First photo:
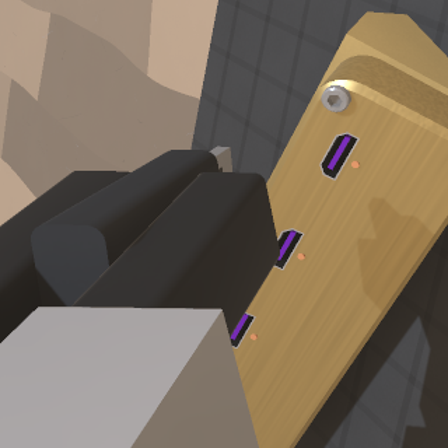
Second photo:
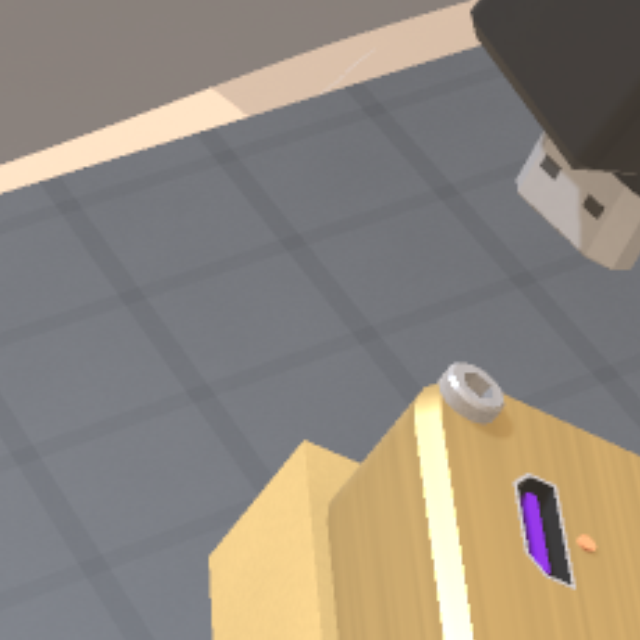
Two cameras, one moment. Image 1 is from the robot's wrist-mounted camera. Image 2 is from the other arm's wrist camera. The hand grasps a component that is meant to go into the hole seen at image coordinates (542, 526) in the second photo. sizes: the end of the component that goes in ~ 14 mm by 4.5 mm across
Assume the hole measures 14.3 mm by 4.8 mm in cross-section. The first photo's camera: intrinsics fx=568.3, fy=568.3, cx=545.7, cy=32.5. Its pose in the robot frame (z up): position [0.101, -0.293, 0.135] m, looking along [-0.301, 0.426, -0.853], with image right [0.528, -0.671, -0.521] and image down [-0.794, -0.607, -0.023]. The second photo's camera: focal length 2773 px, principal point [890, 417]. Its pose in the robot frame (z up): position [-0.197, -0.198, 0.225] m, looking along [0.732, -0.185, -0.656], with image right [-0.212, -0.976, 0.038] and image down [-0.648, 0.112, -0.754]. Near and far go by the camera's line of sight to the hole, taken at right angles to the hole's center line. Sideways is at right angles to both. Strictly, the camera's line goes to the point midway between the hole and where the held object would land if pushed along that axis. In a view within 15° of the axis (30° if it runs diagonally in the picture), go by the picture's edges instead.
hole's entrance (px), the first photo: [337, 155]
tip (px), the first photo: [223, 178]
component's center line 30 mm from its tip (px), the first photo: [111, 263]
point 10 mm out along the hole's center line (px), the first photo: [323, 177]
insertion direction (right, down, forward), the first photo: [0.00, -0.35, 0.94]
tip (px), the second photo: [565, 226]
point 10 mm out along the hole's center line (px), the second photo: [602, 459]
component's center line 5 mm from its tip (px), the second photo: [591, 181]
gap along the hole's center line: 28.6 mm
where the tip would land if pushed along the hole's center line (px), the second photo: [392, 432]
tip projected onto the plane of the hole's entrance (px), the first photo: [283, 111]
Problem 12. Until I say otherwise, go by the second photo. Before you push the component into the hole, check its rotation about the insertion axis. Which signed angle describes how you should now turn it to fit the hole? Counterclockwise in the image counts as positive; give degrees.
-31°
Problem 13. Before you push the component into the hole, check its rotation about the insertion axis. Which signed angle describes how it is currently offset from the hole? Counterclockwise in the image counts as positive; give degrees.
+31°
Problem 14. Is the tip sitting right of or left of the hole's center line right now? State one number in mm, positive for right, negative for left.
-16.9
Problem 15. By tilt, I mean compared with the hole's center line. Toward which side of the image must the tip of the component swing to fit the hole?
Left
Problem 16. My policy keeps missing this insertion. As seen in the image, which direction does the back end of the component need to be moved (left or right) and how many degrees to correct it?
Right, 9 degrees
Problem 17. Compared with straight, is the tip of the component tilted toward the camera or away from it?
The tip is tilted 4° toward the camera.
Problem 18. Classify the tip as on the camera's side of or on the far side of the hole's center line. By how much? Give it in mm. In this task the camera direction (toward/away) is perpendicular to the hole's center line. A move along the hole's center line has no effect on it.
camera's side, 4.6 mm
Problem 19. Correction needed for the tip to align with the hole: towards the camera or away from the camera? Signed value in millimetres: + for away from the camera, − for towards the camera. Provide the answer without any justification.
4.6
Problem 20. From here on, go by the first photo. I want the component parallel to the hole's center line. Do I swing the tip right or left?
left
